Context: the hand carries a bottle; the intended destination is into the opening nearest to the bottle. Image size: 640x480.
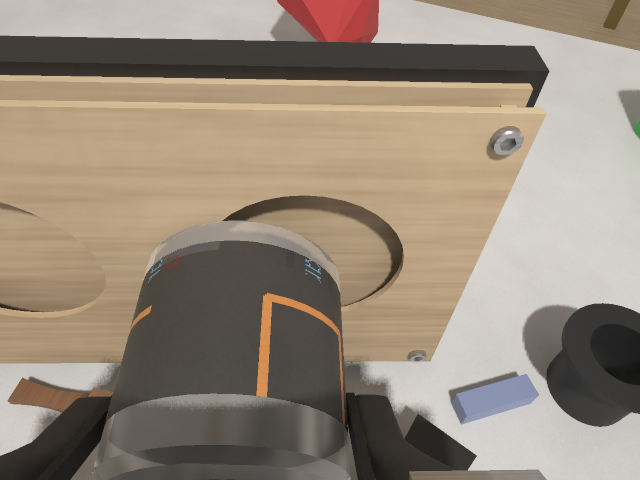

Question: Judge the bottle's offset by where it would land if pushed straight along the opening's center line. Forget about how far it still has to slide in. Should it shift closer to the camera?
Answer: Yes
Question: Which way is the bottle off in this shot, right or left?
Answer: It's off to the left.
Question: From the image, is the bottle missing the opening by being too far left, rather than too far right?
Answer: Yes
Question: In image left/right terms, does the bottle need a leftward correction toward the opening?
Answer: No
